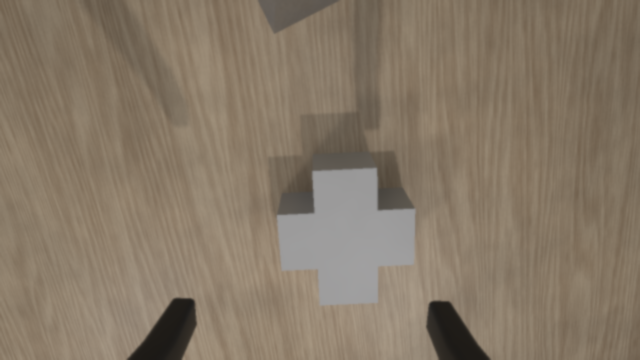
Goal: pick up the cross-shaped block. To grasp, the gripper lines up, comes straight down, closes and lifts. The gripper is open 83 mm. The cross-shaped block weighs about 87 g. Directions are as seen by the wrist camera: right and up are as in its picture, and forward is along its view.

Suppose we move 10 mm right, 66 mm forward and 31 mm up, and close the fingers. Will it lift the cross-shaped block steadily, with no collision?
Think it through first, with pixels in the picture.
Open fingertips: (251, 211) and (413, 214)
Their height above the table: 14 mm
Way in: clear.
The fingers overlap it by 17 mm from their tips.
Width at the pads: 65 mm
Once gripped, the pads press on it about 5° from head-on.
Weight: about 87 g
Center of mass: (344, 227), 8 mm horizontally from the middle of where it's gripped
The pads can hold that.
Answer: Yes

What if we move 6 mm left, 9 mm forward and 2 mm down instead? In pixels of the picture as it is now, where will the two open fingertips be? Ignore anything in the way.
(187, 312) and (406, 315)

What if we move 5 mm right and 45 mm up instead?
(209, 186) and (440, 190)
